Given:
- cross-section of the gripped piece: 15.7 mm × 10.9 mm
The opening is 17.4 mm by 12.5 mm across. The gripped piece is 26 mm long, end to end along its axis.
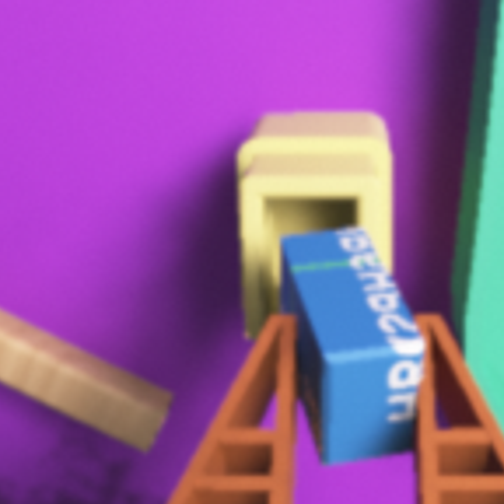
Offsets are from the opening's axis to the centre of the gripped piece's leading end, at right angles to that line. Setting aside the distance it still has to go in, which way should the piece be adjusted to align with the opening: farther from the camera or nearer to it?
Nearer

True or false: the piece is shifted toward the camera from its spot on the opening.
False

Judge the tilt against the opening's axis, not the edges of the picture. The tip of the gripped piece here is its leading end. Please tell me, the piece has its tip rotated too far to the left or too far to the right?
Too far to the left.

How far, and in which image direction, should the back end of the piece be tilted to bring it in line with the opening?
15.7° to the left

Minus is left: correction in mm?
-2 mm

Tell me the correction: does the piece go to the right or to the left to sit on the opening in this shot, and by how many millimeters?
To the left, 2 millimeters

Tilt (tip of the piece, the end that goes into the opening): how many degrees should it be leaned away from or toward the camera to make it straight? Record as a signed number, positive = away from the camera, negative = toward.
11.6°

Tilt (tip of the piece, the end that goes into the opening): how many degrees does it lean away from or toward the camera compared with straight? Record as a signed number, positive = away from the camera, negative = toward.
-11.6°

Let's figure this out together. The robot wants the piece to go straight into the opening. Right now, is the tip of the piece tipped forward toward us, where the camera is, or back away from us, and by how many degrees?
Forward toward us, 11.6 degrees.
